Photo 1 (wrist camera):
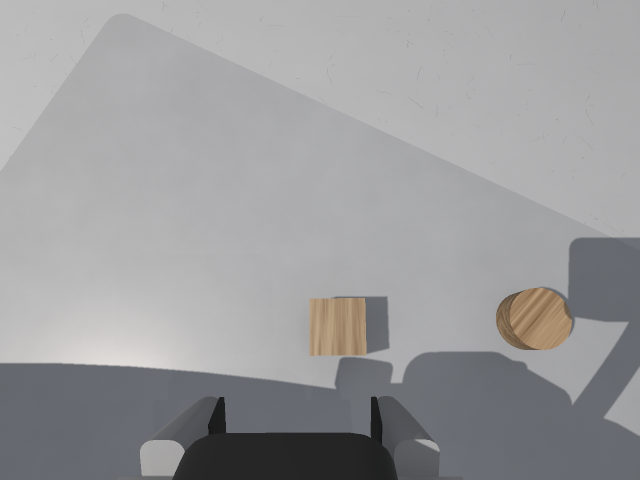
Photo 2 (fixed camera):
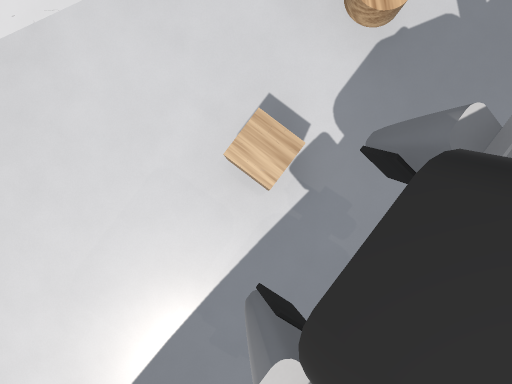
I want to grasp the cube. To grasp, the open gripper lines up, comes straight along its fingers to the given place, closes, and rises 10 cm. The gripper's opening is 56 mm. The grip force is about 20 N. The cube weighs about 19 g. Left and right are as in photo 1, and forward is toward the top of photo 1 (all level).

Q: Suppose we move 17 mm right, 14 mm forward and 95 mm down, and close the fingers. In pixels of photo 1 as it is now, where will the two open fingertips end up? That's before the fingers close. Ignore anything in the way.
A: (288, 370) and (383, 369)

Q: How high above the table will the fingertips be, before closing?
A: 12 mm

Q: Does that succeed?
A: No
